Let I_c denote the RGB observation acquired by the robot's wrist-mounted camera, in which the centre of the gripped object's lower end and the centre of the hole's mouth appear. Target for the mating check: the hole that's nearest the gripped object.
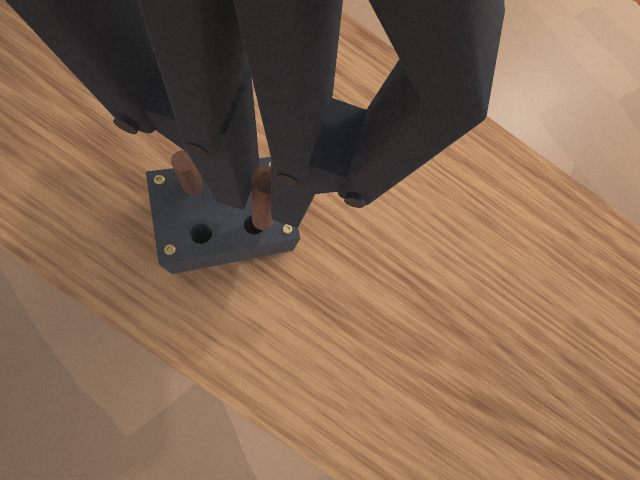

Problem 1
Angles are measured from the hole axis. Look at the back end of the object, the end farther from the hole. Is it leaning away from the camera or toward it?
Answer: Toward it
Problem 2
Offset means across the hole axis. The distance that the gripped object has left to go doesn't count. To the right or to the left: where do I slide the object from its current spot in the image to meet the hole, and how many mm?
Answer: To the left, 4 mm
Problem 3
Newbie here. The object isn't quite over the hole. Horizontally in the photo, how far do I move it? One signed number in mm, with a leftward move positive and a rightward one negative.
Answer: +4 mm
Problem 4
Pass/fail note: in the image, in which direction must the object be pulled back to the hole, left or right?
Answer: Left
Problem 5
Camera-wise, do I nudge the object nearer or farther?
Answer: farther
